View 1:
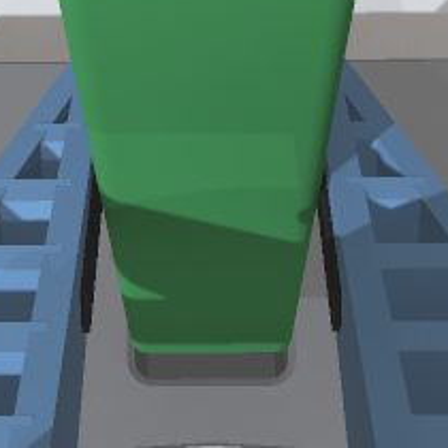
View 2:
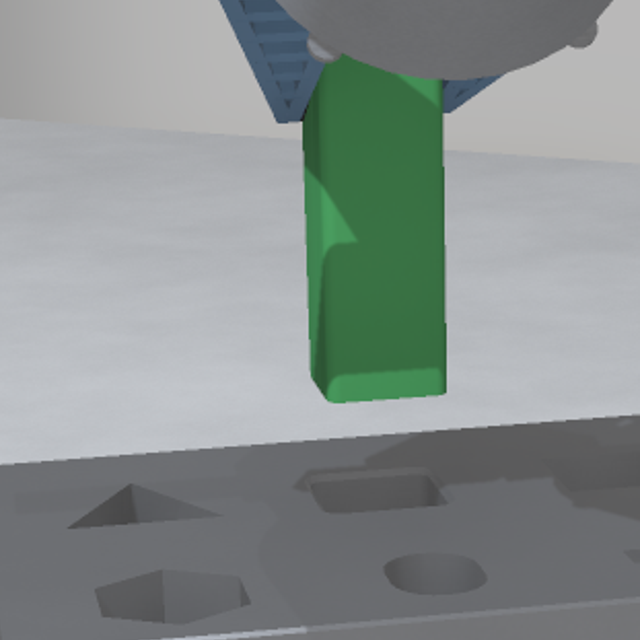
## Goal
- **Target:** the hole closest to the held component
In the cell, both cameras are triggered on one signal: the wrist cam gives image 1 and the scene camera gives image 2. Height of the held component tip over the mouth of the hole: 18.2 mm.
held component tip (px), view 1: (210, 265)
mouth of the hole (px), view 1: (210, 293)
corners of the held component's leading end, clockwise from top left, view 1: (133, 184), (285, 183), (293, 352), (129, 352)
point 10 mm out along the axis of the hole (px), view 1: (210, 273)
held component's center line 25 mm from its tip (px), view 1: (209, 203)
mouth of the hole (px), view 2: (378, 489)
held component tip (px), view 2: (377, 384)
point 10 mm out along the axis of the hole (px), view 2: (377, 431)
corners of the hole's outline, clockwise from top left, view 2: (307, 477), (426, 467), (452, 502), (328, 512)
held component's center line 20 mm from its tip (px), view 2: (374, 261)
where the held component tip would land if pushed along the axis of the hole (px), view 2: (380, 491)
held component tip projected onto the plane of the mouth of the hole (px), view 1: (210, 302)
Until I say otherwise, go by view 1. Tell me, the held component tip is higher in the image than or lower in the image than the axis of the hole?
lower
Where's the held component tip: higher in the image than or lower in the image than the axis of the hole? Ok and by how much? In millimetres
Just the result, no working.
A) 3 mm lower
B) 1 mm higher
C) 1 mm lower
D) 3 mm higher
C
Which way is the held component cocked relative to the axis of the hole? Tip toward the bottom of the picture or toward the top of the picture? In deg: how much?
0 degrees
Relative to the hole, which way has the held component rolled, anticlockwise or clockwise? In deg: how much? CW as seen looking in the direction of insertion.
0 degrees
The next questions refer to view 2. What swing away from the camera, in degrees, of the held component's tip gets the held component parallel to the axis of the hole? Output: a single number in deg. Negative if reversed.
0
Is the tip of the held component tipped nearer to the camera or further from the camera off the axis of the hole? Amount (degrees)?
0 degrees
